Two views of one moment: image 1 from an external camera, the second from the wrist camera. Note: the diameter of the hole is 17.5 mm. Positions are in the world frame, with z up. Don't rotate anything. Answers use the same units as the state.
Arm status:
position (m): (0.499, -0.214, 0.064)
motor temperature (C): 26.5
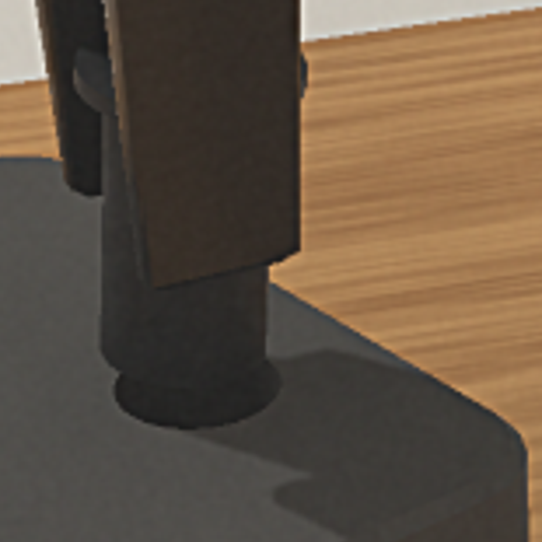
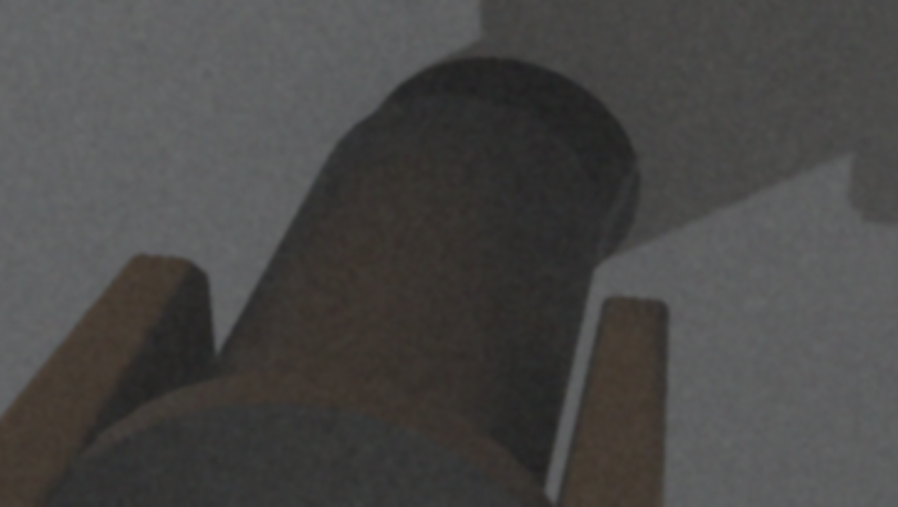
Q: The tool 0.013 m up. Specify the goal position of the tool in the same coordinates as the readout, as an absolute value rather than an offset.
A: (0.499, -0.214, 0.077)
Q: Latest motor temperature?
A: 26.5 C
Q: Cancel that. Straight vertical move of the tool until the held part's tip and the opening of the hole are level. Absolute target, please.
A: (0.499, -0.214, 0.060)
